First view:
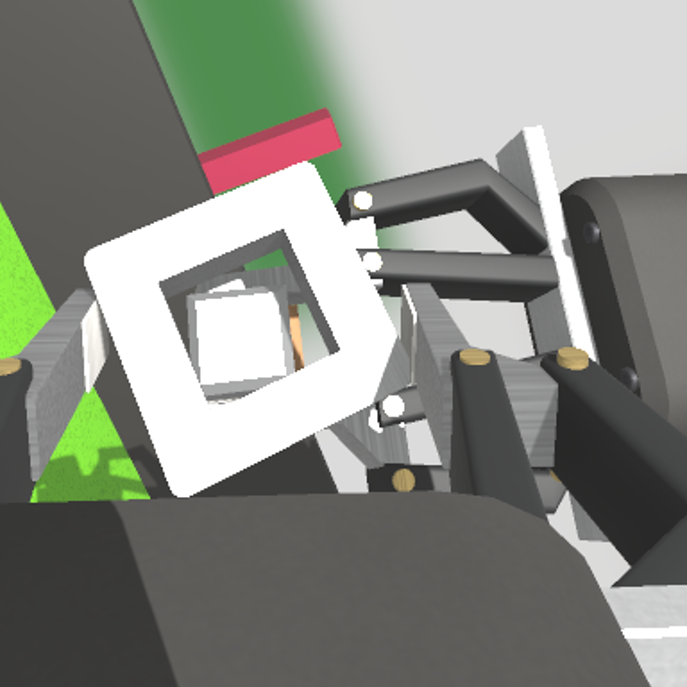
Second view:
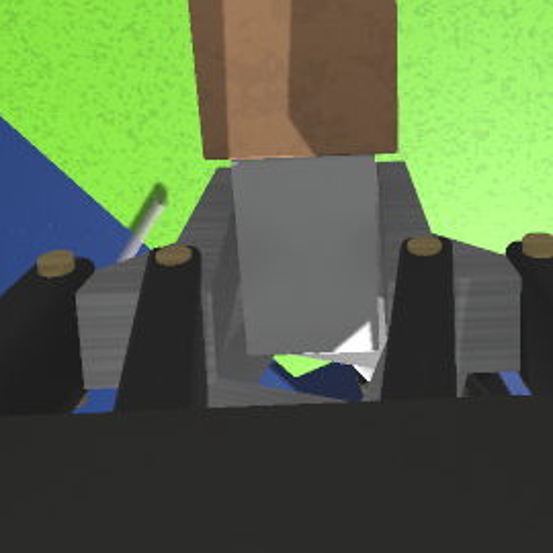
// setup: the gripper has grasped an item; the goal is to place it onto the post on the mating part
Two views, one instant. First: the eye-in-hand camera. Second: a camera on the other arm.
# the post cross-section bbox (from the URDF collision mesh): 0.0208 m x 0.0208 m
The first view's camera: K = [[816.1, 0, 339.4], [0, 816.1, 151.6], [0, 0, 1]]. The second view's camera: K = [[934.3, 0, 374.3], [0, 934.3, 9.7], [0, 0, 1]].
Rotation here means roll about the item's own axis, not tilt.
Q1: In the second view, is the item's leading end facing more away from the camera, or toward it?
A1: toward
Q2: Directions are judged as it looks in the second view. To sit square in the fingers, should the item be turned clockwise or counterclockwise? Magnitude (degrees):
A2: 24° counterclockwise
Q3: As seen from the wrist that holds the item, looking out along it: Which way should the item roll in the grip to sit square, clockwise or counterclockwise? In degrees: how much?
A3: 24° clockwise
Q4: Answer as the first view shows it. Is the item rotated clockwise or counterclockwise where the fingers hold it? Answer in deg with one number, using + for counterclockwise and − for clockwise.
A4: 24
